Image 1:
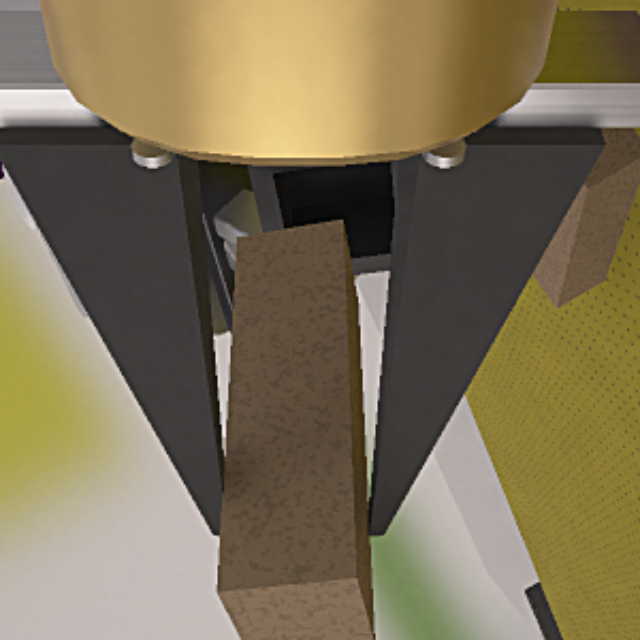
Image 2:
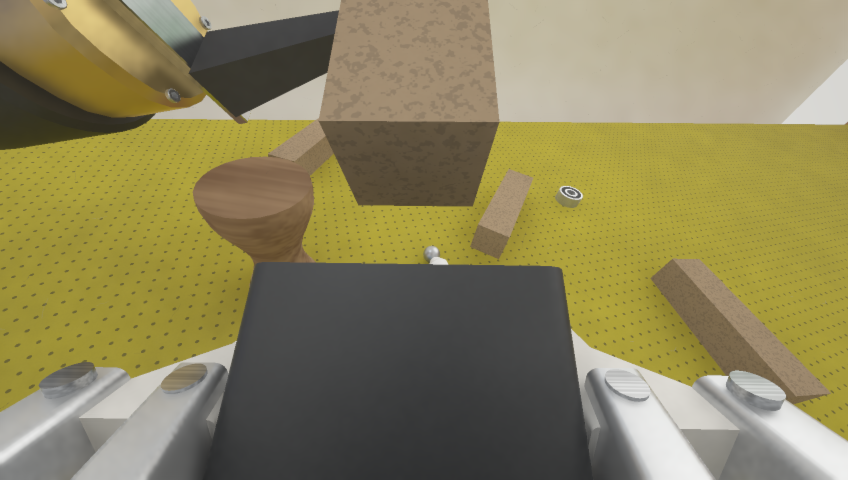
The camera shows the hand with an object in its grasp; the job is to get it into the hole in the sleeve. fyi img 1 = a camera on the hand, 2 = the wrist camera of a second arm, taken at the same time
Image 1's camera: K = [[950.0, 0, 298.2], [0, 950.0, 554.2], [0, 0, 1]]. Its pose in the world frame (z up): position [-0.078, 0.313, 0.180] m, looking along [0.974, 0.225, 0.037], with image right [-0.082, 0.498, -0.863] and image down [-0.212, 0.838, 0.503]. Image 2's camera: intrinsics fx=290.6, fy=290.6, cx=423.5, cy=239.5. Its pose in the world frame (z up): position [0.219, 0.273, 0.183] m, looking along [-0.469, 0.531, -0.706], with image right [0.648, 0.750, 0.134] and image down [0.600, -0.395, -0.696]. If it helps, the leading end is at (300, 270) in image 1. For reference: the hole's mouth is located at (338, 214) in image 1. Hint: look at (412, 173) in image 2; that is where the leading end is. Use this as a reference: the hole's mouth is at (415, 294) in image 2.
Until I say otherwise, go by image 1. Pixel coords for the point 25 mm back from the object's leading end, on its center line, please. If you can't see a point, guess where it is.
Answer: (300, 337)

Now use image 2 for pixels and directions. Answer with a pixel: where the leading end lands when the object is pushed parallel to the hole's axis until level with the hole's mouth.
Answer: (407, 282)

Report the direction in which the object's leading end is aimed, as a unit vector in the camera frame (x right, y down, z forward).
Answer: [-0.02, 0.93, -0.36]

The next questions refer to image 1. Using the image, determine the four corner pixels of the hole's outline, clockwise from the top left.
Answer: (272, 173), (390, 156), (399, 252), (292, 266)

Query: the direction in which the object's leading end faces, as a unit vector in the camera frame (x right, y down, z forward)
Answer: [0.00, -0.83, 0.55]

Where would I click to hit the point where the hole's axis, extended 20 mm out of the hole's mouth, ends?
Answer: (340, 263)

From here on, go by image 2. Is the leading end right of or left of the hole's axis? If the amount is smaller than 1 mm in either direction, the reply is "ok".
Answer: left

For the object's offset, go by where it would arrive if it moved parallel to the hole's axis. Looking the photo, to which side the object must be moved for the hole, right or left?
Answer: Right

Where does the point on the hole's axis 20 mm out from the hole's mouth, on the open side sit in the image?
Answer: (418, 206)

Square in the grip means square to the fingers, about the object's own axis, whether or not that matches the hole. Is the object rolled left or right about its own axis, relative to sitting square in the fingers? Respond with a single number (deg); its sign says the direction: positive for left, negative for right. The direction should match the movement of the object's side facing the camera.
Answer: -11

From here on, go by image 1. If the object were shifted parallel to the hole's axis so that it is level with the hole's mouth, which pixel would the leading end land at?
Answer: (300, 218)

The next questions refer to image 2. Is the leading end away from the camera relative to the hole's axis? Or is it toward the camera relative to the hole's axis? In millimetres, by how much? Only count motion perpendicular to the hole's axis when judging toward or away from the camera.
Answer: toward, 11 mm

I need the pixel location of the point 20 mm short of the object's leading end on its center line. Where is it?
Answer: (415, 95)

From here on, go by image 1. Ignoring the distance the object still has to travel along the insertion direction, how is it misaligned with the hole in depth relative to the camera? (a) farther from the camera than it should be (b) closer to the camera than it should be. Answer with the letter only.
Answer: a

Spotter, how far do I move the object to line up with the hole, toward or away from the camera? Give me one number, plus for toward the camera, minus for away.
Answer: +1 mm
